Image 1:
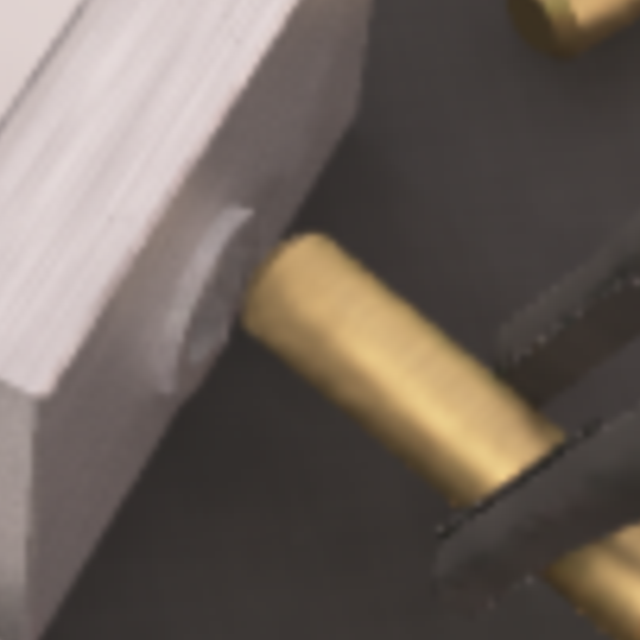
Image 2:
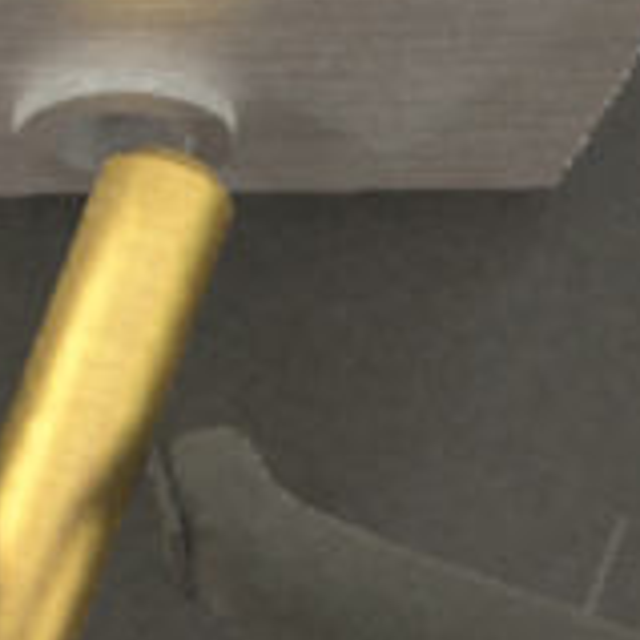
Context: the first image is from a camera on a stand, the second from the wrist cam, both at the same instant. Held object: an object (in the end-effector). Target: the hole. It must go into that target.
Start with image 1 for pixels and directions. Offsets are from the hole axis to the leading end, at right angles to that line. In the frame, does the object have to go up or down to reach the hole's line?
It has to go down in the frame.

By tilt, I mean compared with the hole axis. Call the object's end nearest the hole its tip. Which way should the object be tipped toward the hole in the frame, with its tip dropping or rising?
dropping

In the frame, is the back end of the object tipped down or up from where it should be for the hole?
down

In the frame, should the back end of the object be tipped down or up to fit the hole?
up

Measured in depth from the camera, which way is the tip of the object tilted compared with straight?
Away from the camera

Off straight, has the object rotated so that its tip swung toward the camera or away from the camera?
Away from the camera
